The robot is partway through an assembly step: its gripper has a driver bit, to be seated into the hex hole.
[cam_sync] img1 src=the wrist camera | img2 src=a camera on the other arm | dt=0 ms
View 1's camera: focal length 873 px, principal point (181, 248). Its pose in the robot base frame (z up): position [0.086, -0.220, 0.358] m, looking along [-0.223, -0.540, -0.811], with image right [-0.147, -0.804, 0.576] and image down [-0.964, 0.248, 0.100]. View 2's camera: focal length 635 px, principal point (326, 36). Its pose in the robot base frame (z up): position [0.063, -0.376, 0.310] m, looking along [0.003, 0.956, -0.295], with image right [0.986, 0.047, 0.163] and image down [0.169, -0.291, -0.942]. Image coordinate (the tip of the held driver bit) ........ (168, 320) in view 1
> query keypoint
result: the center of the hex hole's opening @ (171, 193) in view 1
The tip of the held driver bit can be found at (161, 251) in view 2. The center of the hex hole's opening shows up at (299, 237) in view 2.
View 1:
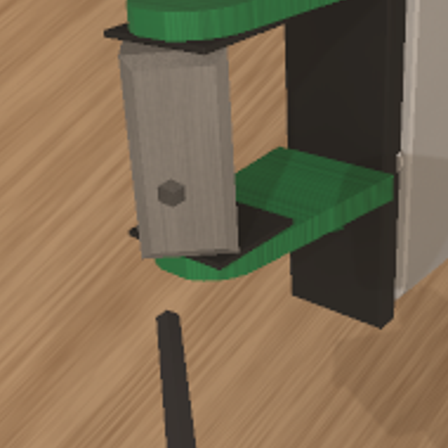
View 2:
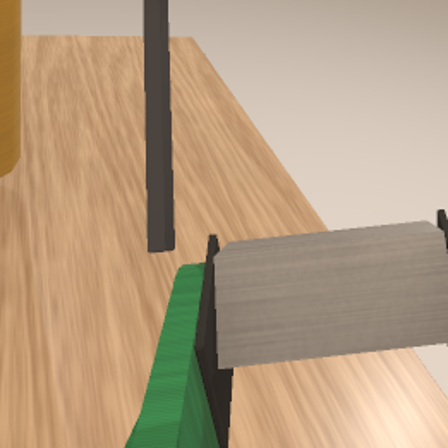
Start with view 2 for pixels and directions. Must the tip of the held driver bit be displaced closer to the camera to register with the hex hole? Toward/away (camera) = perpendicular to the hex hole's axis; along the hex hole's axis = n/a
Yes
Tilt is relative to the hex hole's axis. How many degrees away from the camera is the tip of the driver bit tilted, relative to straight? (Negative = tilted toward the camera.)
4.8°
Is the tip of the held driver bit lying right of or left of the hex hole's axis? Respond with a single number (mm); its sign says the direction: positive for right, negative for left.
-21.5
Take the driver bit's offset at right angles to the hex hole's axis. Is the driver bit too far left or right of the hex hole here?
left
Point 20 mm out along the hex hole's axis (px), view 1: (167, 258)
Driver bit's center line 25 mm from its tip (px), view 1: (178, 419)
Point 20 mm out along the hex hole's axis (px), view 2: (289, 112)
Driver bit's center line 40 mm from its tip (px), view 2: (155, 12)
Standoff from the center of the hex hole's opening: 0.2 mm
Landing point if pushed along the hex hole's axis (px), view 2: (161, 253)
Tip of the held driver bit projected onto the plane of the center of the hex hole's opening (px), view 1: (168, 319)
